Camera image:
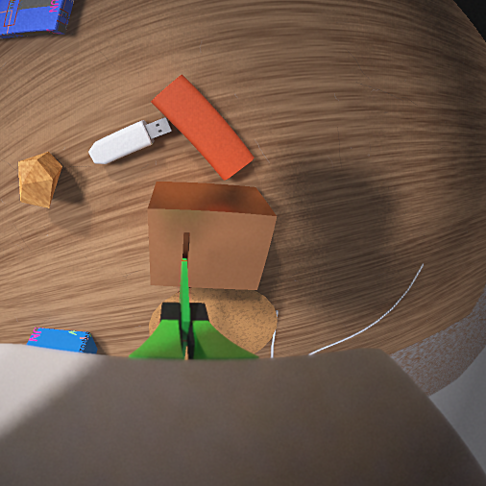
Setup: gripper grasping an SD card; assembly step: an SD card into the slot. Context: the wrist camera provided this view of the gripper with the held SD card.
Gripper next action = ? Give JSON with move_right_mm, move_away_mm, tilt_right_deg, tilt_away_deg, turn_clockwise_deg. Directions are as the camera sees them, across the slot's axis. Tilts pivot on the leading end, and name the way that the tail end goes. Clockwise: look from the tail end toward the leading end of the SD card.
{"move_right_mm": 1.1, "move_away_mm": 0.9, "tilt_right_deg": -2, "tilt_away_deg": -1, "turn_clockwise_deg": 0}

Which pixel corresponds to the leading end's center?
[182, 280]

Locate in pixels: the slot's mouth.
[185, 254]

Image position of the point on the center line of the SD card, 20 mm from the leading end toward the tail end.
[183, 316]

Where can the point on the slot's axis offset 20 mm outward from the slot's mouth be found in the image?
[185, 280]

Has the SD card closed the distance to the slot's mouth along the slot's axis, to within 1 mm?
No

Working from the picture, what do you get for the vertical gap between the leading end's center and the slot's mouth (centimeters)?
2.17 cm

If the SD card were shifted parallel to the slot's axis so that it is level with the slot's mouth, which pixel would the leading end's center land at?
[183, 252]
